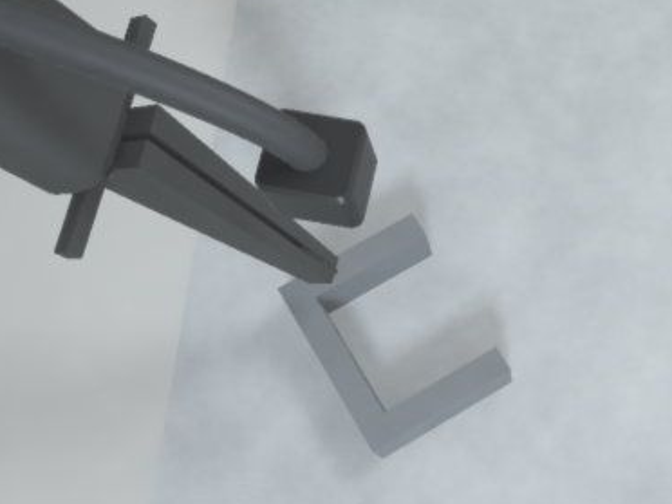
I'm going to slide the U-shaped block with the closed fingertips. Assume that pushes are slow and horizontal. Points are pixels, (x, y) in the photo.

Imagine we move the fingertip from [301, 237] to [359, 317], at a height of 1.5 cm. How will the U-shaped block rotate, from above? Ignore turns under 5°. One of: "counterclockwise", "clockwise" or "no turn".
no turn
